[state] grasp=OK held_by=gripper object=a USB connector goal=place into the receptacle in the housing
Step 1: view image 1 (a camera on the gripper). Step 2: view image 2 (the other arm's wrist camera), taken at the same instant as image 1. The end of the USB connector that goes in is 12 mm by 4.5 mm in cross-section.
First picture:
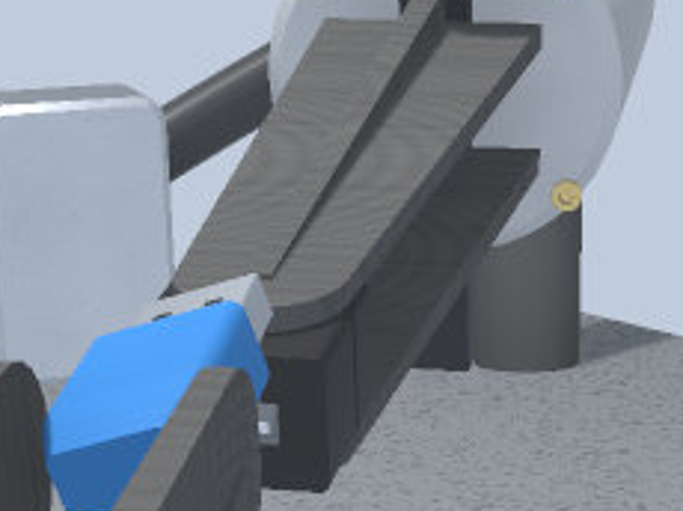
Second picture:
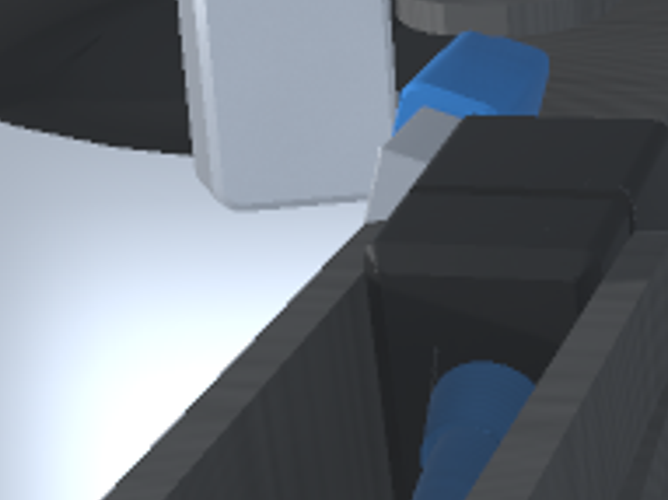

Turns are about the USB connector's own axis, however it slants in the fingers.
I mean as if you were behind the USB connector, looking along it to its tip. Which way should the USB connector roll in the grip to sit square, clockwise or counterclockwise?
clockwise
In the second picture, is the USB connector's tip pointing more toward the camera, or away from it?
toward
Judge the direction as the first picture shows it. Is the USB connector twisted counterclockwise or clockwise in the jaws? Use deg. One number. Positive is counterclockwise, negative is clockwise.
17.4
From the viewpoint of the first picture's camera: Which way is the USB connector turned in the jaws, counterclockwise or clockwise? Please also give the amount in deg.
counterclockwise, 17.4 degrees
